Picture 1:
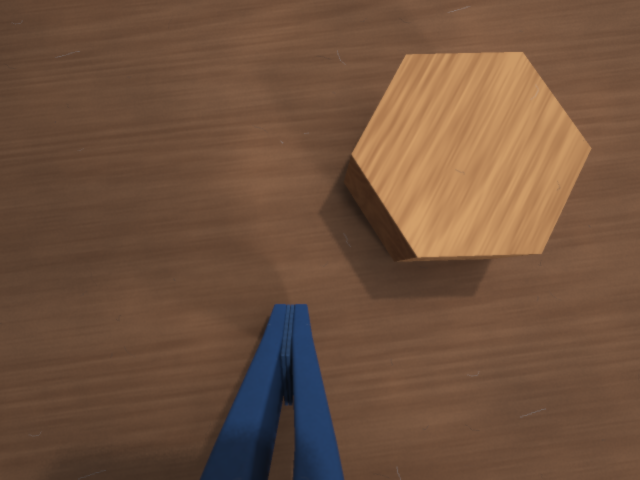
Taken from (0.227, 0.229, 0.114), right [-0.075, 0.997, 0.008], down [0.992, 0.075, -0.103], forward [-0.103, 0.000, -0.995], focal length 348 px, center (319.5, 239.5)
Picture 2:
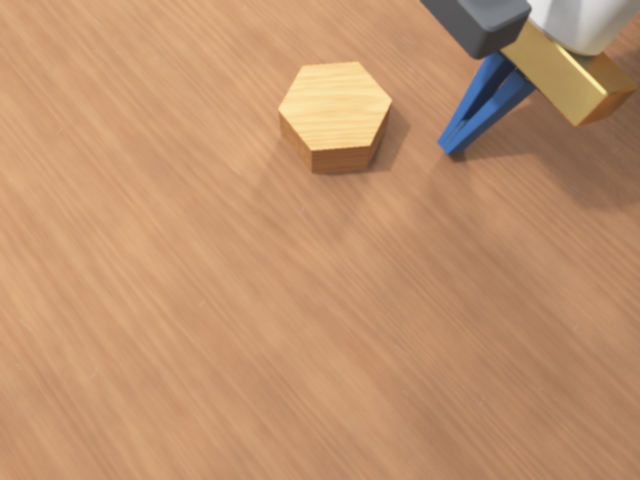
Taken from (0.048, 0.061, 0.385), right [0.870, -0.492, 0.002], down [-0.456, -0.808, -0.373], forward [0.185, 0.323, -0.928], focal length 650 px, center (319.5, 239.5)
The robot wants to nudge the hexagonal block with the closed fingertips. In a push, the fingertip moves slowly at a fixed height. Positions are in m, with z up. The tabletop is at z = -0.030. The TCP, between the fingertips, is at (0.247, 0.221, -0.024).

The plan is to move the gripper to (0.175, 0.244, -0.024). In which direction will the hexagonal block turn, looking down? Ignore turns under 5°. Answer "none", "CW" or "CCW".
CW
